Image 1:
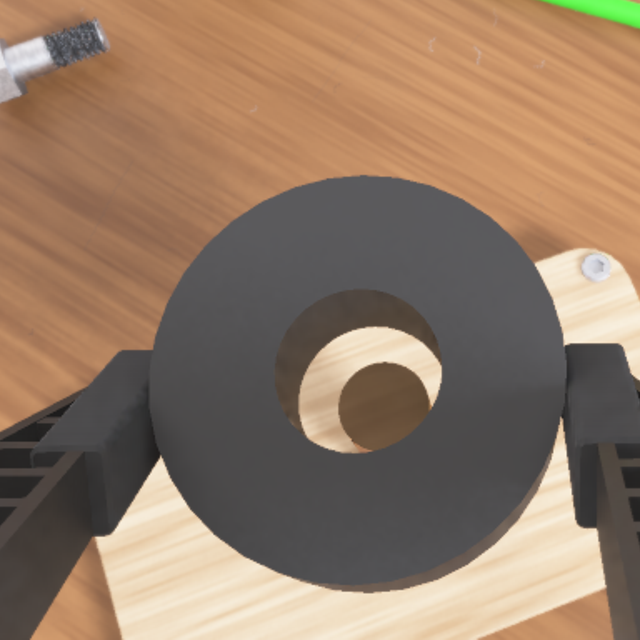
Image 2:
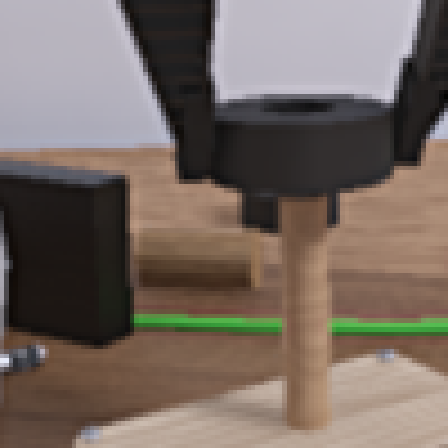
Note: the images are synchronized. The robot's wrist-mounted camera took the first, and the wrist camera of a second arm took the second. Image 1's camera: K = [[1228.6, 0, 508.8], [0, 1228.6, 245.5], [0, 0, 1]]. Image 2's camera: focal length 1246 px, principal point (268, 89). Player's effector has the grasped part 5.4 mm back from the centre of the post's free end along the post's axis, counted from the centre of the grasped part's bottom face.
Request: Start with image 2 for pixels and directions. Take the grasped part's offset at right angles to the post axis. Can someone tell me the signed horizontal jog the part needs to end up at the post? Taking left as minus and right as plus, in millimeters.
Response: +0.7 mm
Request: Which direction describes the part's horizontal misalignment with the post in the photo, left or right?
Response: Left
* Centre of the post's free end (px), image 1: (383, 406)
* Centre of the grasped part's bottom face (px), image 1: (373, 399)
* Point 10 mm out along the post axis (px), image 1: (376, 391)
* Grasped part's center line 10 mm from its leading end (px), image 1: (365, 383)
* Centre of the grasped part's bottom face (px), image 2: (299, 174)
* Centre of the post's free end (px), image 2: (303, 195)
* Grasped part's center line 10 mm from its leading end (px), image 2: (299, 137)
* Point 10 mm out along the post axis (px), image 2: (302, 157)
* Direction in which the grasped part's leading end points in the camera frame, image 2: [0.02, 0.99, 0.15]
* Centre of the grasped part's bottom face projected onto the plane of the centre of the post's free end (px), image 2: (300, 195)
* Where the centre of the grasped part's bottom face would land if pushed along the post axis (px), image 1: (377, 407)
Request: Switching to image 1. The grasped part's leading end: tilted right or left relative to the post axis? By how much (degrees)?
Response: 0°
